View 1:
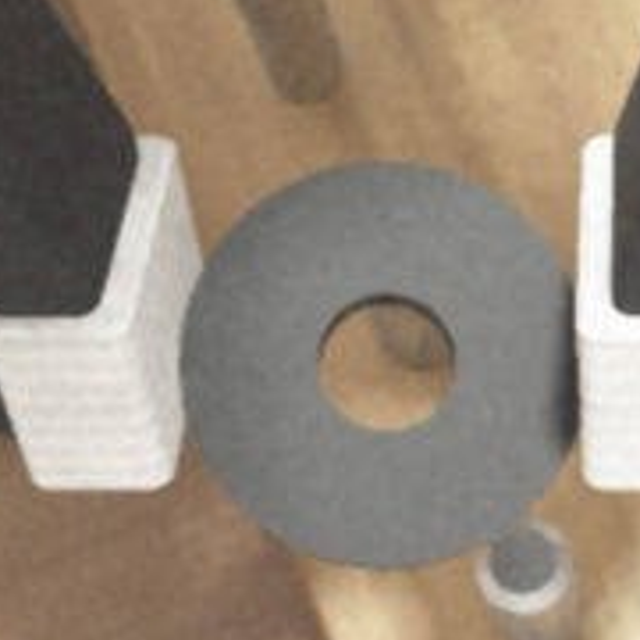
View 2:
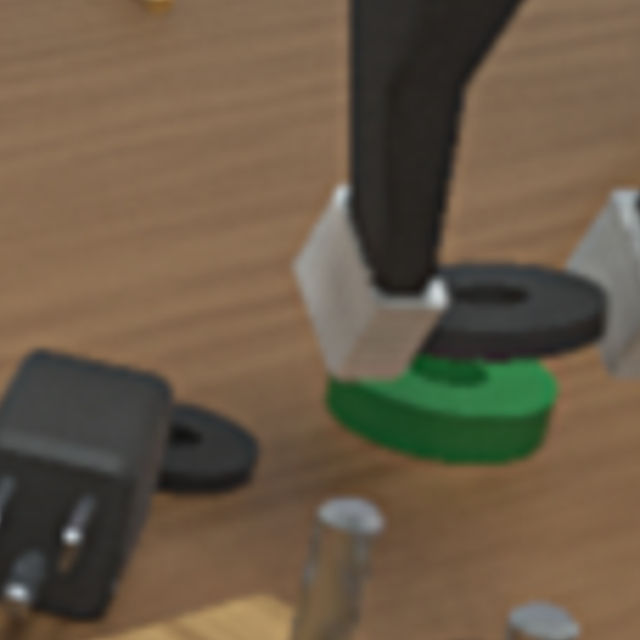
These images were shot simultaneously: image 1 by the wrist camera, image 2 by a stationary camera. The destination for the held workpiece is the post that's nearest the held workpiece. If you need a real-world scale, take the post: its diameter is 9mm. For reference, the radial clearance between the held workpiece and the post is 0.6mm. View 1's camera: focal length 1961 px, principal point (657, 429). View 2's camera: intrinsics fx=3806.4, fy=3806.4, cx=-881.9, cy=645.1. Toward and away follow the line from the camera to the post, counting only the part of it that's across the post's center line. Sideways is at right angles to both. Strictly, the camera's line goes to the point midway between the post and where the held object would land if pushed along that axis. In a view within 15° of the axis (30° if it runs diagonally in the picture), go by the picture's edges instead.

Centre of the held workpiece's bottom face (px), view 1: (387, 370)
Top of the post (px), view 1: (523, 561)
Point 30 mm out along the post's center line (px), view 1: (496, 487)
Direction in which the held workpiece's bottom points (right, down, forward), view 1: [-0.14, 0.12, 0.98]
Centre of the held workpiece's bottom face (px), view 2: (489, 328)
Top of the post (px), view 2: (353, 508)
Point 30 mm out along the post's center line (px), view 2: (401, 316)
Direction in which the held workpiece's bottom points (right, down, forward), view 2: [0.09, 0.92, 0.39]
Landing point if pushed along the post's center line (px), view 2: (434, 535)
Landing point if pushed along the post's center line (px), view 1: (433, 469)
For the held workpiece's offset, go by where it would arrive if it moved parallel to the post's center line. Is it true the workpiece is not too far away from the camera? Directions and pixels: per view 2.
Yes
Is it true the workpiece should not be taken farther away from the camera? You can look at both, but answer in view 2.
No
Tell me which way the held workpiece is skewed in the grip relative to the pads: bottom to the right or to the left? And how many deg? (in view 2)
Unclear from this view: somewhere between 2° right and 43° right. I'd look again from closer, or from another side.
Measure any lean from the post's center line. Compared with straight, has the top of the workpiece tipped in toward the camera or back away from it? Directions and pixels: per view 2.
It has tipped 3 degrees back away from the camera.
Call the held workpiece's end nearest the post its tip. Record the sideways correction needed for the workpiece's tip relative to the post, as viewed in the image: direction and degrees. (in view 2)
Left, 11°
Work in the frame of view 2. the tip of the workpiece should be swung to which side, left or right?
left
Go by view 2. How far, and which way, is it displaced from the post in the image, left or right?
11.5 mm right
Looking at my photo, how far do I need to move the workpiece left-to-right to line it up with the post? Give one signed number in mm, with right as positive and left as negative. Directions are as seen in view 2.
-11.5 mm
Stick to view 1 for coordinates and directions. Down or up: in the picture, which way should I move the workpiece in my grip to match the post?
down
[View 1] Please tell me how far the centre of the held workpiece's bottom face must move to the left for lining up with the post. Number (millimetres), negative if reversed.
-8.4
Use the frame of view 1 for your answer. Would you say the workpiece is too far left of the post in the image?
Yes
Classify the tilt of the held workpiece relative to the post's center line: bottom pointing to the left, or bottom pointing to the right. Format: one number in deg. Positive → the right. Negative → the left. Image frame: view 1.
-8
